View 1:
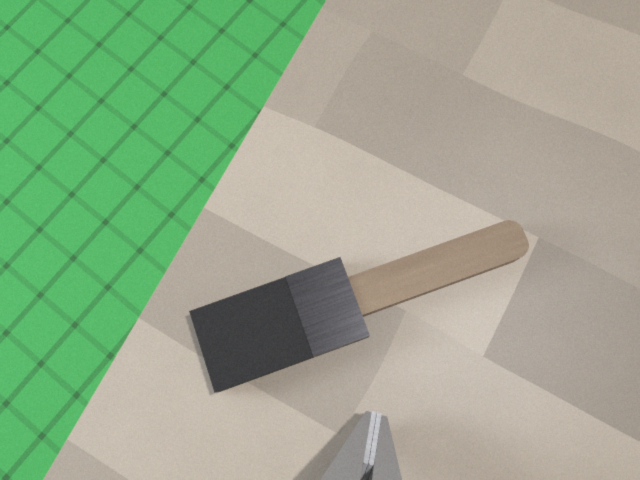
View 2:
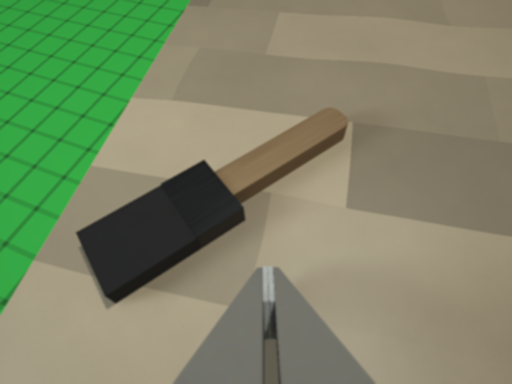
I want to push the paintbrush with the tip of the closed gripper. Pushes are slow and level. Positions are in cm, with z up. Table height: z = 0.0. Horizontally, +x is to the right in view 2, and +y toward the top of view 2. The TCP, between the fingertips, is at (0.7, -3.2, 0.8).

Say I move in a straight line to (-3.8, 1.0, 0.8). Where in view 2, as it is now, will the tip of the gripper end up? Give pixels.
(177, 202)

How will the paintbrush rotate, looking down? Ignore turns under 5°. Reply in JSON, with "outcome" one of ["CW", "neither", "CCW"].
{"outcome": "CW"}
